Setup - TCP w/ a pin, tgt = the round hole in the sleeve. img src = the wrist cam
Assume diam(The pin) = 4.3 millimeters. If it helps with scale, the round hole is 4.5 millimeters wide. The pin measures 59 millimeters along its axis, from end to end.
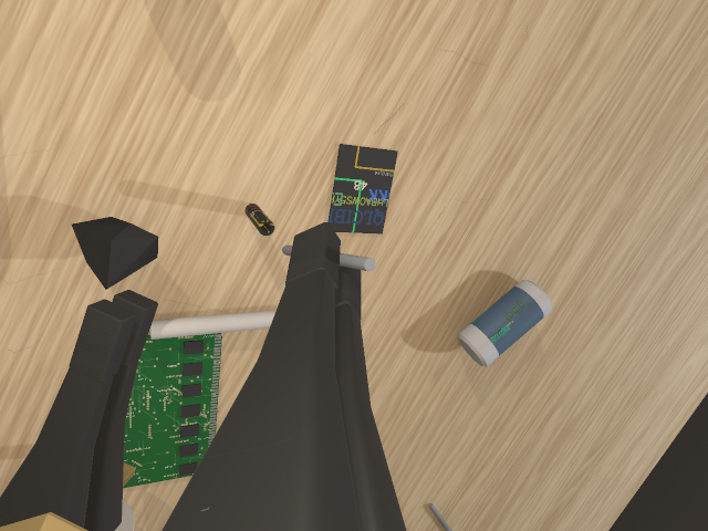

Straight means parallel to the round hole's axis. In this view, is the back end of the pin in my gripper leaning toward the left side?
No
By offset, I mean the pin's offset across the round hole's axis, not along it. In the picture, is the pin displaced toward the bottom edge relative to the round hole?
No
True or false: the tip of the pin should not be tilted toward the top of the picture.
False
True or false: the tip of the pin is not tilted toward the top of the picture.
True
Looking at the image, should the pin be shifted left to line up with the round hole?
No
